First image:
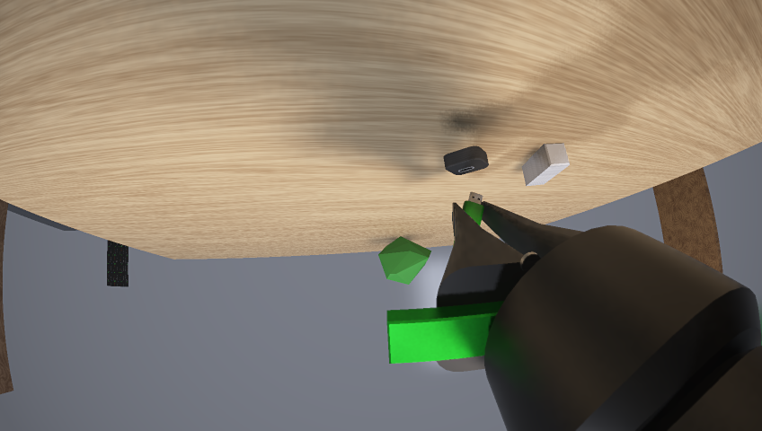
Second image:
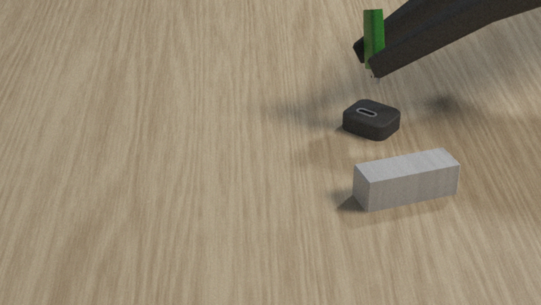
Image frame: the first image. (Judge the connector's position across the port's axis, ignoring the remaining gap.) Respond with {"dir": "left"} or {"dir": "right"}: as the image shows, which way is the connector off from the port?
{"dir": "right"}
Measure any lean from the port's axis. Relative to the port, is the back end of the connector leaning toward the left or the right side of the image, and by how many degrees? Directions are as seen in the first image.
Toward the left side, 21.1 degrees
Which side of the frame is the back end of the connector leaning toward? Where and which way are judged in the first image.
Left
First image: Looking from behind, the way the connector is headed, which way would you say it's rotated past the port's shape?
Clockwise.
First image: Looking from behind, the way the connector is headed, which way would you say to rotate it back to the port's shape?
Counterclockwise.
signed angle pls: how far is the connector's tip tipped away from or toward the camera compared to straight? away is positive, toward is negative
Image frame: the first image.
+11.1°
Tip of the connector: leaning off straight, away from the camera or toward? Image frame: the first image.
Away
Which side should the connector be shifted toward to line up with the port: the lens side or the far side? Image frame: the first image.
the far side
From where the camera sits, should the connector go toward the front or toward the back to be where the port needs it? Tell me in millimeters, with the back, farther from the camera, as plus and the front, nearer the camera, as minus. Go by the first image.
+1.2 mm
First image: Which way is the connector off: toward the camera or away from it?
Toward the camera, 1.2 mm.
